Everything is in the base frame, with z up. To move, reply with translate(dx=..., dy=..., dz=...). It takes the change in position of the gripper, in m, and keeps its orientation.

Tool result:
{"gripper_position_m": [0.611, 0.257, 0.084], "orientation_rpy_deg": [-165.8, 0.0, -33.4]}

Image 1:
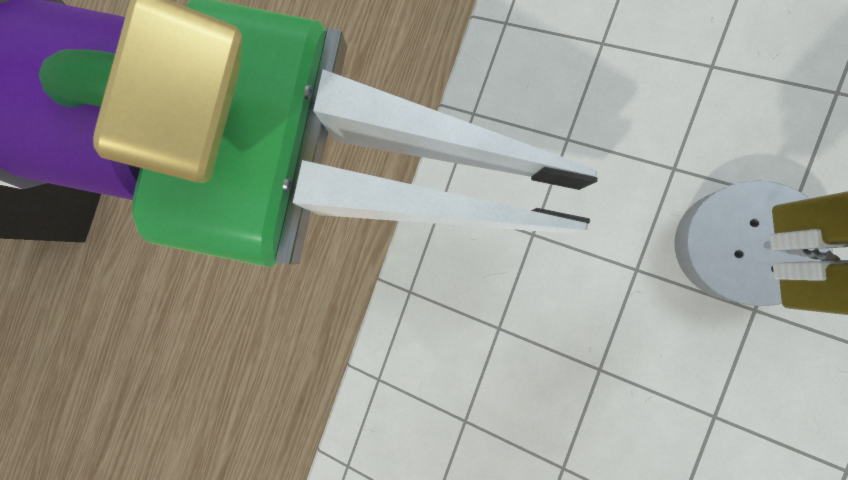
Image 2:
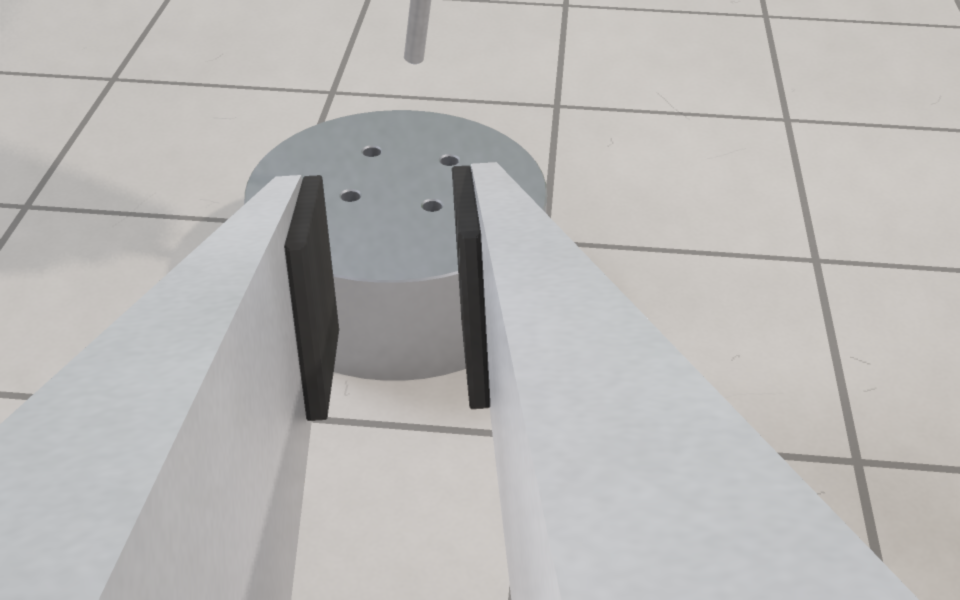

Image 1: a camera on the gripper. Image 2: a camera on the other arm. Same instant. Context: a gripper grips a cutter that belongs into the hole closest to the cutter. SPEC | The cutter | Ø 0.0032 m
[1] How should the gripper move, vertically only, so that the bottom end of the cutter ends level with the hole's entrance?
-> translate(dx=0.000, dy=0.000, dz=-0.028)
